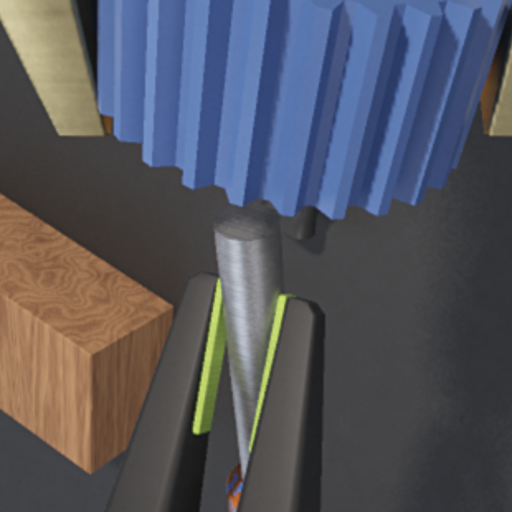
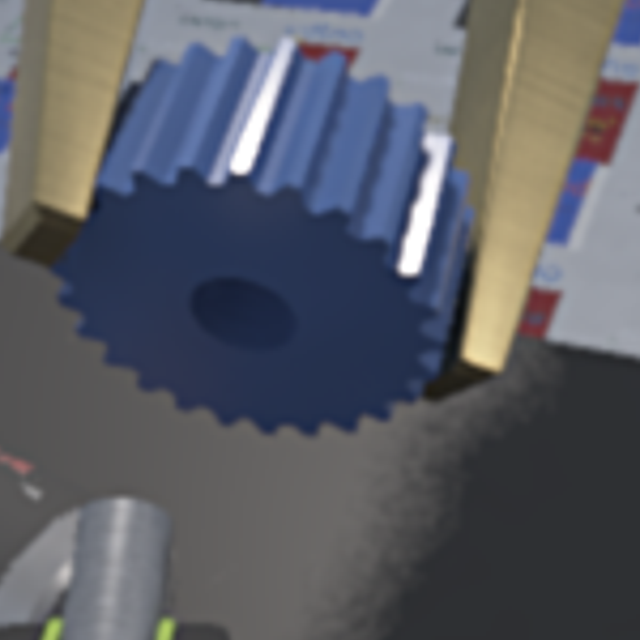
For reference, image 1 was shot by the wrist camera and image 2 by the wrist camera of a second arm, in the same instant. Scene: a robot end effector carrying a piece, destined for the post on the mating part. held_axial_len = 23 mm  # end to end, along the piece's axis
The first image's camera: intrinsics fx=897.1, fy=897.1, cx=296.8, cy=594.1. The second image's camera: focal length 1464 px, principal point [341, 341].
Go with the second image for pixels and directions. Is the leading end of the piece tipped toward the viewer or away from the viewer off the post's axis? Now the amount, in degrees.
toward, 3 degrees

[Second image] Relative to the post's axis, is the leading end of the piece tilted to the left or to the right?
left

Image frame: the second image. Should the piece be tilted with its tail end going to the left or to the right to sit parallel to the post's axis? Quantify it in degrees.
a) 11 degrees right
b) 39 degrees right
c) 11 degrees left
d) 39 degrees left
c

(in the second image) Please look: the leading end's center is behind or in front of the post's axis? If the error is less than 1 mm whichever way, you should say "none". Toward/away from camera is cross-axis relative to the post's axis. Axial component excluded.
in front

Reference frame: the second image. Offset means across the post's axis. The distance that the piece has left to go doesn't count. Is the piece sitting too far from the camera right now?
No

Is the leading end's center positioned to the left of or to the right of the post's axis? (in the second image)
right

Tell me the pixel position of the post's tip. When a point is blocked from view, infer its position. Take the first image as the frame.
[247, 221]

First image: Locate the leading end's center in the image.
[282, 109]

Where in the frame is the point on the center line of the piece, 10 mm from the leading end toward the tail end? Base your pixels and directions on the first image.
[294, 31]

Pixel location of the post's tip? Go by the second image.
[126, 521]

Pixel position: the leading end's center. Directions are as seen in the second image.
[242, 315]

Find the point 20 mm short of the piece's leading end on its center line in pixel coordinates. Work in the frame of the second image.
[282, 203]

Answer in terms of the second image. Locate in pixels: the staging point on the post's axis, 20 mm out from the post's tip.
[144, 382]

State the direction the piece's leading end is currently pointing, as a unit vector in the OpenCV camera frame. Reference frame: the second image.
[-0.22, 0.76, -0.61]

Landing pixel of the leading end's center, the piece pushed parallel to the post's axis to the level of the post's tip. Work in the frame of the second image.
[227, 490]

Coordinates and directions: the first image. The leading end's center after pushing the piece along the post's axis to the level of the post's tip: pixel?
[289, 268]
